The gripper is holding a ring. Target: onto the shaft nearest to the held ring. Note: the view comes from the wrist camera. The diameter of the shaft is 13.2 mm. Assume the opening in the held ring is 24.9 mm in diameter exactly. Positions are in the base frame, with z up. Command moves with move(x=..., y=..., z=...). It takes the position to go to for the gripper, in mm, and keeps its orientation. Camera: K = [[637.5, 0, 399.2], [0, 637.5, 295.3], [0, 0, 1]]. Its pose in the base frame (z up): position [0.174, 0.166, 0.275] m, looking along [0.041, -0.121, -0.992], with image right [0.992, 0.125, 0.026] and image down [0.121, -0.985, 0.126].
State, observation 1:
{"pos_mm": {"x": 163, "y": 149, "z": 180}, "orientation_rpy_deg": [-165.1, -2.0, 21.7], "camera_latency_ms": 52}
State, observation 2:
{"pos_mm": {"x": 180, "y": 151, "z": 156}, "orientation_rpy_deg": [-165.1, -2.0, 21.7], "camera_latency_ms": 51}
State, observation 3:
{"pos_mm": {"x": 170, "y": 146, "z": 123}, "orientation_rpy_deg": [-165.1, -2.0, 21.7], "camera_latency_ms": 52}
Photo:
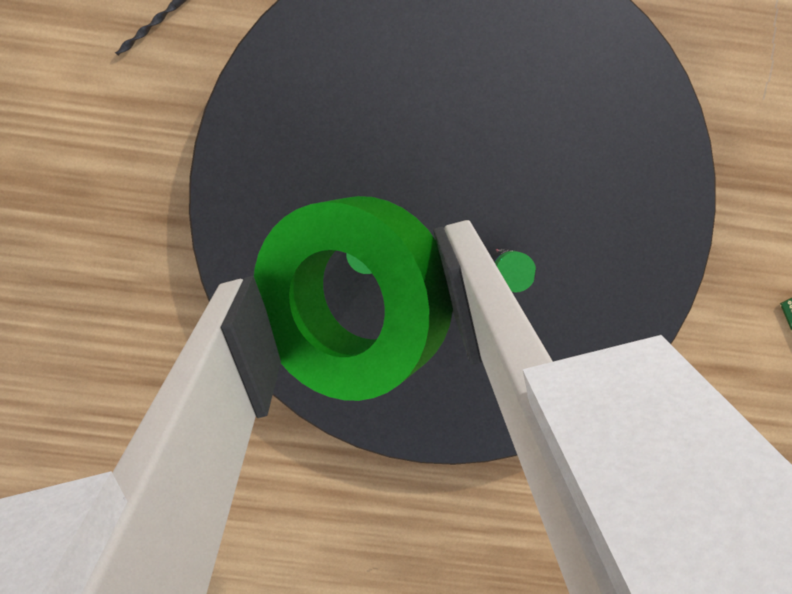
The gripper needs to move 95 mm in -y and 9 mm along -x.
move(x=161, y=51, z=123)

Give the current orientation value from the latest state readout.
[-165.1, -2.0, 21.7]
